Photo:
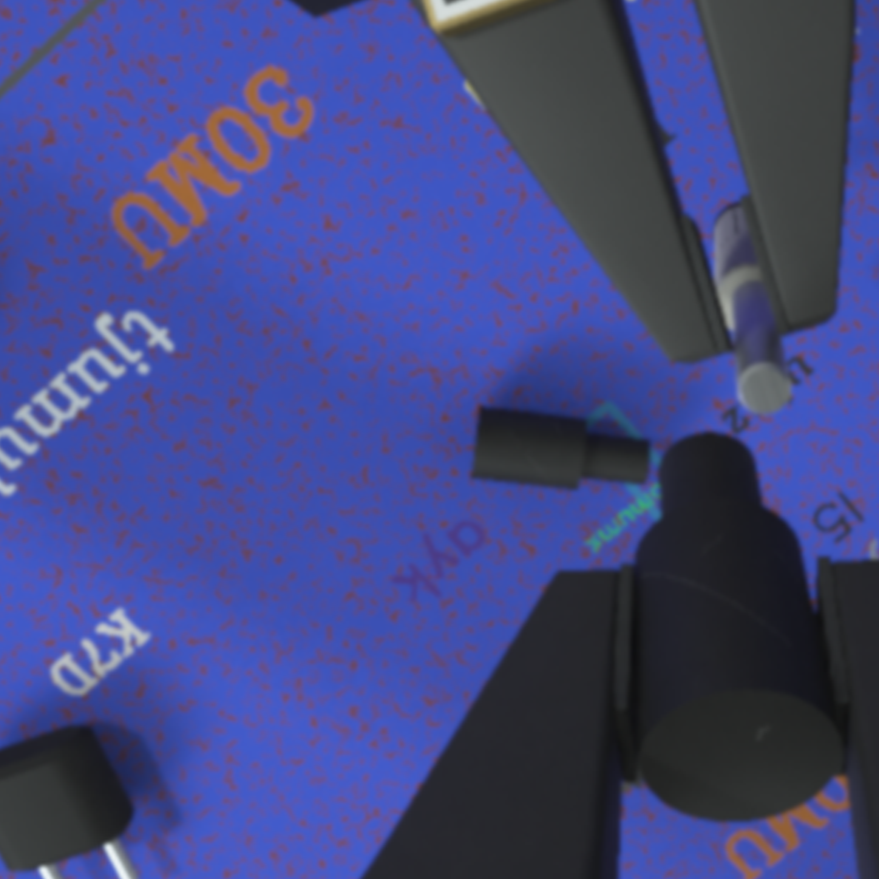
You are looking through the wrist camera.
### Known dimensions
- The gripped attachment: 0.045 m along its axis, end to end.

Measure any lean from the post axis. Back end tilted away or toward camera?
away

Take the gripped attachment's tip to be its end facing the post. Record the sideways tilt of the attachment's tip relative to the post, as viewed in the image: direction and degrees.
Left, 3°

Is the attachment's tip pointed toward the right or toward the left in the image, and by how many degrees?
Toward the left, 3°

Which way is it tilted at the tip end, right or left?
left

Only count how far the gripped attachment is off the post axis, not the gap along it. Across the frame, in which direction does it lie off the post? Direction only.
left

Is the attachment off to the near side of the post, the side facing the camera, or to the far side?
far

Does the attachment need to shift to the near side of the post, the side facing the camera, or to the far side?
near

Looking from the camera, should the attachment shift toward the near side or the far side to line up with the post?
Near side
